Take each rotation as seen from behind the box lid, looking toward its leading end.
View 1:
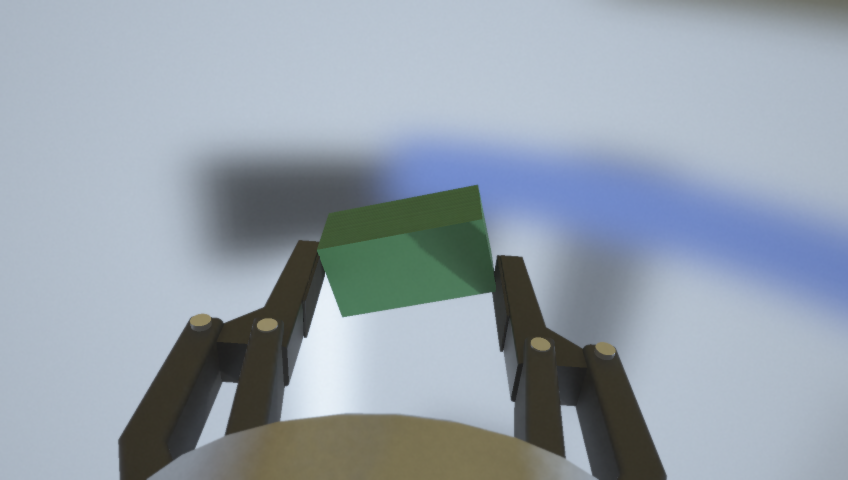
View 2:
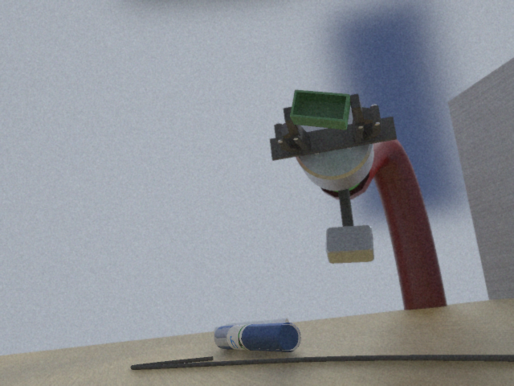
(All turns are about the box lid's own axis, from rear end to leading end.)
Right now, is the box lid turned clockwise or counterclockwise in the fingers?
Counterclockwise
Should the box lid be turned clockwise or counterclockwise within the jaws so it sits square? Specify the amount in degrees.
17.0 deg clockwise
